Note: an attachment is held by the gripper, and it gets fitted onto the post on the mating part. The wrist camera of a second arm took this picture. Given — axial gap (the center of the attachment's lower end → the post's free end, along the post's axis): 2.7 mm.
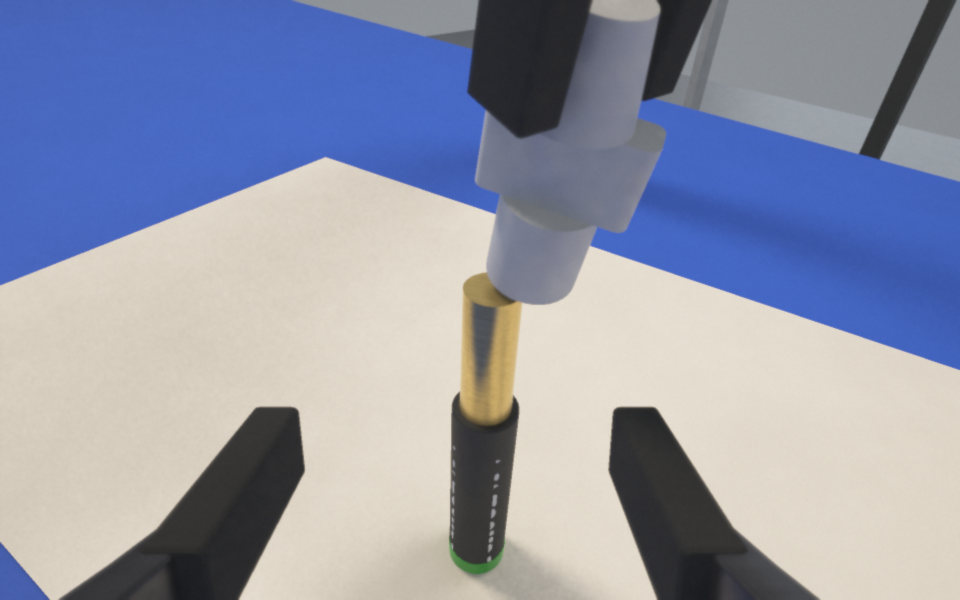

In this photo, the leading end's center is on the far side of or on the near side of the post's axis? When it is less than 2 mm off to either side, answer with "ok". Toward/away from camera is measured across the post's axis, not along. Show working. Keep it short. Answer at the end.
Leading end at [530, 270], post at [493, 288]
Gap along the axis ≈ 2.7 mm
Pushed straight on, it lands at [529, 280]
Its miss has a component of 11.1 px to the far side
Scale that way ≈ 2.44 px/mm
Offset = 11.1 / 2.44 = 4.5 mm
So: Far side
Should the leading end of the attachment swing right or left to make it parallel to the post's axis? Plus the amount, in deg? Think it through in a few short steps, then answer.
Leading end at [530, 270]
50 mm back along its center line: [593, 59]
If it were straight, that would be at [556, 32]
The difference has a component of 34.8 px right
At about 5.97 px/mm, that's 34.8 / 5.97 = 5.8 mm
Its upper end leans asin(5.8 / 50) = 7° that way, so its leading end points left
So: 7 deg right
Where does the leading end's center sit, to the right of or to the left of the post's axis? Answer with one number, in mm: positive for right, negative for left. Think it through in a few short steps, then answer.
Leading end at [530, 270], post at [493, 288]
Gap along the axis ≈ 2.7 mm
Pushed straight on, it lands at [529, 280]
Its miss has a component of 35.4 px right
Scale that way ≈ 4.37 px/mm
Offset = 35.4 / 4.37 = 8.1 mm
So: 8.1
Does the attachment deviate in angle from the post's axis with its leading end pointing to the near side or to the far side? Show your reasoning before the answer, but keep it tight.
If it were straight, the attachment would be seen about 58° from end-on
It's seen about 45° from end-on
Its upper end leans 58 - 45 = 13° to the near side, so its leading end points to the far side
So: Far side
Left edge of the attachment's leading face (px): [485, 263]
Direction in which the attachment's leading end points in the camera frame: [-0.13, 0.64, 0.76]
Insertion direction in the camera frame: [-0.04, 0.81, 0.58]
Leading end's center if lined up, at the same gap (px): [493, 278]
